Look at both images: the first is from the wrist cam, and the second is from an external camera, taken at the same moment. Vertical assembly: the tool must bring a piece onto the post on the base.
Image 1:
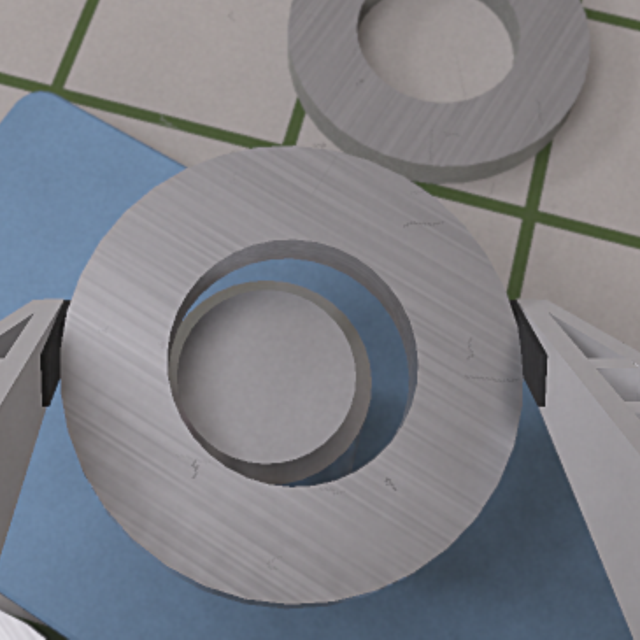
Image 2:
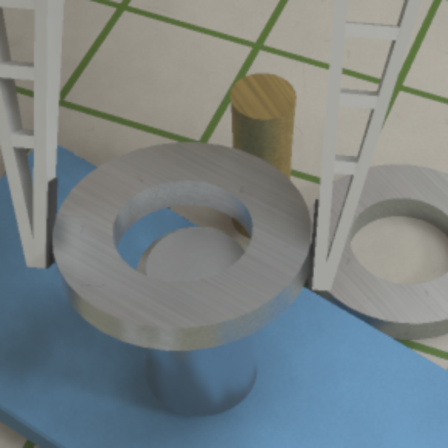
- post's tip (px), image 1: (266, 374)
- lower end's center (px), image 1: (289, 373)
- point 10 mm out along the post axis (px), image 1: (266, 346)
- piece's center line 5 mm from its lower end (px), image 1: (291, 362)
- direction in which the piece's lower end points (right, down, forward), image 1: [-0.04, 0.41, 0.91]
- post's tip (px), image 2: (197, 267)
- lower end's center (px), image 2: (185, 253)
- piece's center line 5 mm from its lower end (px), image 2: (183, 236)
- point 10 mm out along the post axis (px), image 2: (196, 235)
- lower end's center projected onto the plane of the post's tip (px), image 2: (185, 262)
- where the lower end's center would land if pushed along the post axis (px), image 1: (288, 381)

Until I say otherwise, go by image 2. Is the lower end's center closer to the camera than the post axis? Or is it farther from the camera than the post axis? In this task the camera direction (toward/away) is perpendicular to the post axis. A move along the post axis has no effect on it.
farther

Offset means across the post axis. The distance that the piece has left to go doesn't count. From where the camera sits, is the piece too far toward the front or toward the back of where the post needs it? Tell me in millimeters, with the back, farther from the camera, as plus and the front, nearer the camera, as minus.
+1.2 mm

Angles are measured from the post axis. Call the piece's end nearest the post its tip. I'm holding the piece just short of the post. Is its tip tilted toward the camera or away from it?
Toward the camera.

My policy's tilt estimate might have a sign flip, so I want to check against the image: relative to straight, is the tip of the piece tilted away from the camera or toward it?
The tip is tilted toward the camera.

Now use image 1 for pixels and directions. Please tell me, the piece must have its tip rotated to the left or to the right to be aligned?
To the right.

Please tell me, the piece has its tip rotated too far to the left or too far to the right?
Too far to the left.
